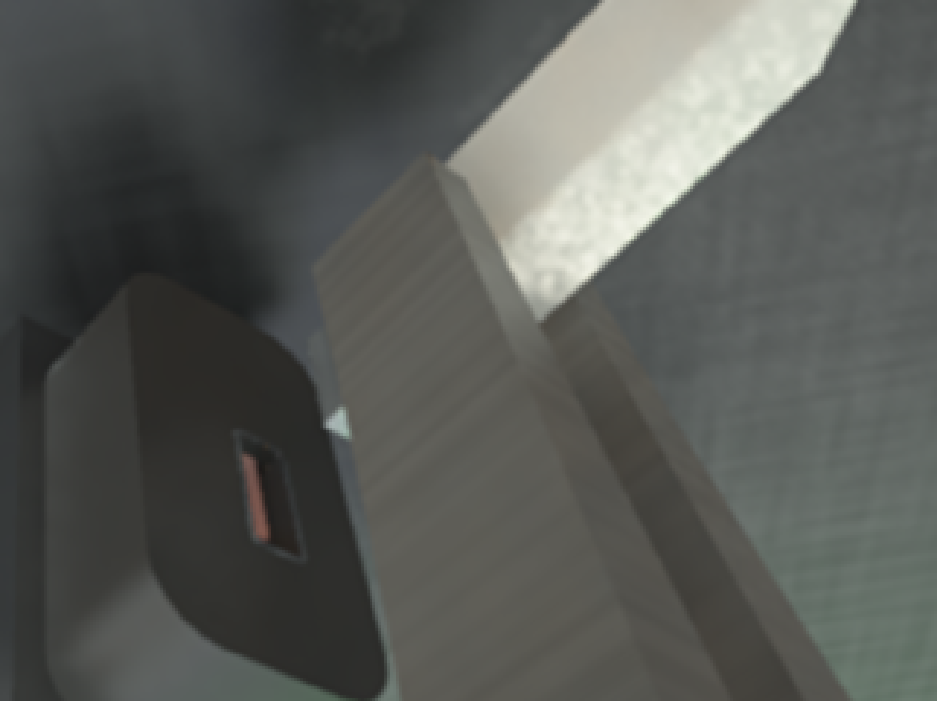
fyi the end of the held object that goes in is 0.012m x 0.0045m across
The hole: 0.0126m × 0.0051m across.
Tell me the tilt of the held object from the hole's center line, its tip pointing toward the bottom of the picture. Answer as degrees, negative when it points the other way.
1
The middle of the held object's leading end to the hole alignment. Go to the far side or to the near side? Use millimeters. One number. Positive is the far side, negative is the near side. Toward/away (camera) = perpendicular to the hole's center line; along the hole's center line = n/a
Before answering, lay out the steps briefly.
Tip at x=332, y=392, hole at x=268, y=494
Gap along the axis ≈ 8.1 mm
Pushed straight in, it lands at x=275, y=445
Its miss has a component of 38.0 px to the far side
Scale that way ≈ 5.43 px/mm
Offset = 38.0 / 5.43 = 7.0 mm
So: -7.0
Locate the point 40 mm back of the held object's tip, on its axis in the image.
x=678, y=57
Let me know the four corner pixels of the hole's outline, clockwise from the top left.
x=237, y=432, x=279, y=454, x=302, y=560, x=255, y=538
